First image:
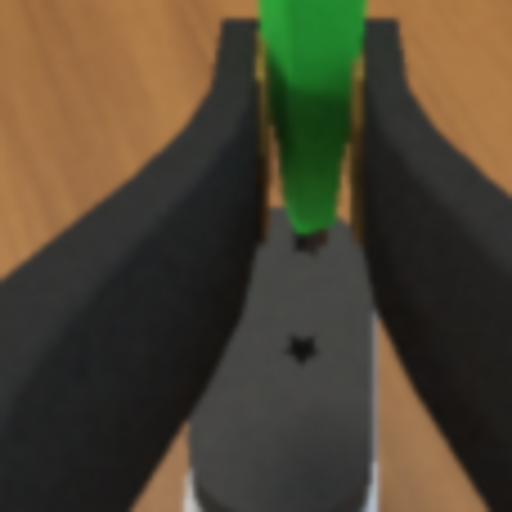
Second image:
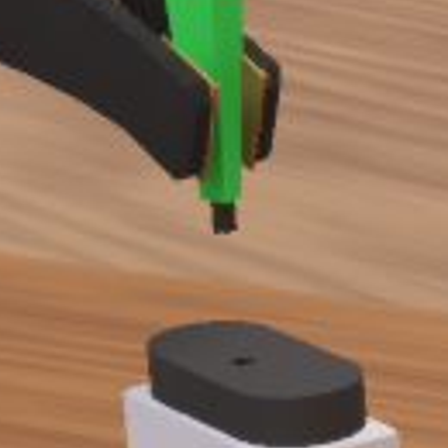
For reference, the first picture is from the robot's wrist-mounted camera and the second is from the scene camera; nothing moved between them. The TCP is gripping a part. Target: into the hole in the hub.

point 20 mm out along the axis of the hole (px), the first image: (301, 240)
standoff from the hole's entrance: 20.7 mm
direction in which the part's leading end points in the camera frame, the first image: [0.00, 0.77, 0.64]
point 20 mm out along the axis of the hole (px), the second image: (232, 235)
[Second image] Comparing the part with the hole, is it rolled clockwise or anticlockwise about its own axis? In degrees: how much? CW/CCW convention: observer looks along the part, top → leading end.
Unclear from this view: somewhere between 7.0° anticlockwise and 44.0° anticlockwise. A closer look or another angle would help.
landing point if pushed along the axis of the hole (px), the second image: (235, 361)
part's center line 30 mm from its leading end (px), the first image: (309, 35)
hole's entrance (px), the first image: (302, 349)
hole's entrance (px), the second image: (243, 361)
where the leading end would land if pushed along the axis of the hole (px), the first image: (309, 356)
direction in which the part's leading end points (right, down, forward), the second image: [0.09, 0.99, 0.13]
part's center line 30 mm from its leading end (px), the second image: (207, 41)
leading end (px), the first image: (309, 244)
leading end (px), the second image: (224, 231)
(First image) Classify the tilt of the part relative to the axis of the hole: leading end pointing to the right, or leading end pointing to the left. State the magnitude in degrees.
0.0°
